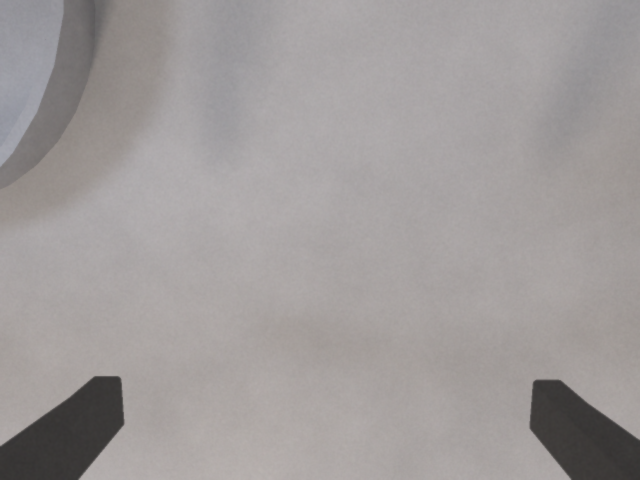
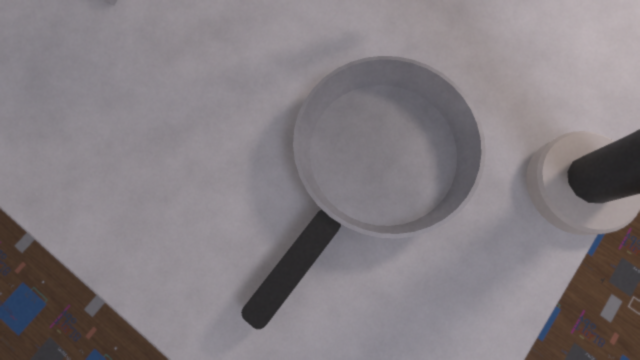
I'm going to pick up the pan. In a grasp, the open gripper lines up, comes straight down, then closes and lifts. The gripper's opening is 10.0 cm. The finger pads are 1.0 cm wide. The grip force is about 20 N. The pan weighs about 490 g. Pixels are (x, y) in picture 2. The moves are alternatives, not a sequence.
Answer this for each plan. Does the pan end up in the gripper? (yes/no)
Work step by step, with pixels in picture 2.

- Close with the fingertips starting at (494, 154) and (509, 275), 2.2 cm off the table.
Way in: clear.
Between the pads: nothing. They close 0.8 cm to the side of it.
Answer: no

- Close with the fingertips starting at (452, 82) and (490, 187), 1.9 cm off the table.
Way in: clear.
The fingers overlap it by 1.4 cm from their tips.
They meet a corner or a slope.
That's too steep for friction to hold.
Answer: no
